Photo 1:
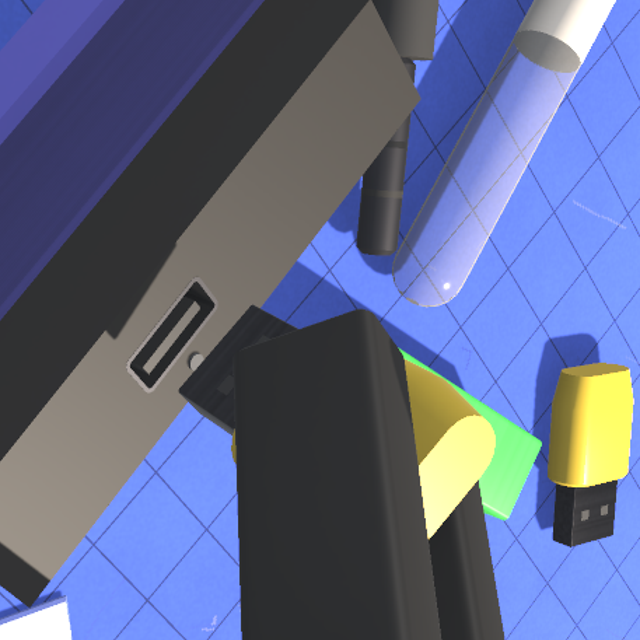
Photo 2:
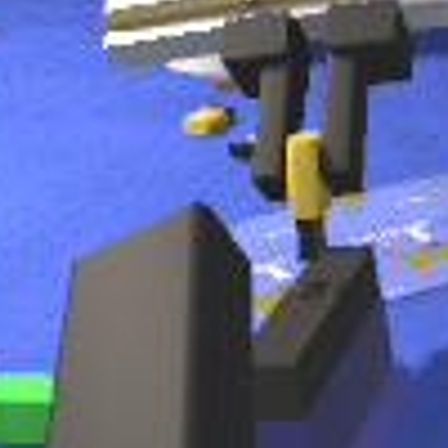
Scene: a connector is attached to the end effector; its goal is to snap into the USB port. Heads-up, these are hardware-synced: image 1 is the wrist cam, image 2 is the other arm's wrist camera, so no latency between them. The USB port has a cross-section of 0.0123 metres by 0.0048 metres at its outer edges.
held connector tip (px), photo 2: (312, 256)
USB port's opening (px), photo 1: (172, 334)
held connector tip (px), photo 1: (225, 358)
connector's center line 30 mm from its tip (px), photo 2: (306, 145)
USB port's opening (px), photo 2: (314, 290)
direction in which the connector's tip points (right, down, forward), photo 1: [-0.52, -0.33, 0.79]
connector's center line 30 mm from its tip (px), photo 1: (417, 475)
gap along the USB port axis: 9.8 mm

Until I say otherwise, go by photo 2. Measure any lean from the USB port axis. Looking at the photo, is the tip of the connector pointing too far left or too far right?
It's pointing too far left.
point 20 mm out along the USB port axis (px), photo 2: (301, 221)

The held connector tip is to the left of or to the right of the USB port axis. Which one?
right
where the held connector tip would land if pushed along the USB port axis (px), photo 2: (319, 289)

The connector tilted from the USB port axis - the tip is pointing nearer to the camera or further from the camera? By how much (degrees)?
nearer, 4.6°
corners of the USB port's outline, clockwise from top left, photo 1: (196, 279), (215, 305), (149, 389), (128, 365)
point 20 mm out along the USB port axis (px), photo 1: (302, 392)
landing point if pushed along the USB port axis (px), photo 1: (165, 331)

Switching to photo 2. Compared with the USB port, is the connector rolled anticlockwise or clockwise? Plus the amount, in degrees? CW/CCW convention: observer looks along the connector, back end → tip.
anticlockwise, 2.0°
